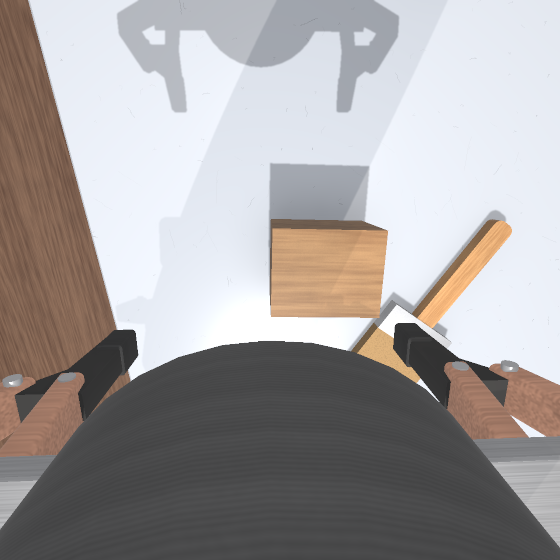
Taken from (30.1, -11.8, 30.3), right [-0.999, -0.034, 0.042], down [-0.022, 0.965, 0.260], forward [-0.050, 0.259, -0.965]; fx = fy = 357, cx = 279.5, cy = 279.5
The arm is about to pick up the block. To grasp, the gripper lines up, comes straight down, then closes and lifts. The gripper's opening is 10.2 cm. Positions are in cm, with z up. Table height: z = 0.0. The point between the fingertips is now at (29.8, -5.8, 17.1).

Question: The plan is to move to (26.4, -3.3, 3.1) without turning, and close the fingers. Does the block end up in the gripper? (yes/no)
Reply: yes

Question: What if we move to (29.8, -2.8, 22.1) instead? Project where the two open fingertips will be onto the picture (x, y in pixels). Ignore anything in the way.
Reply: (83, 518) and (441, 502)

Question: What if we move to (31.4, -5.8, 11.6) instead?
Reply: (143, 298) and (330, 294)
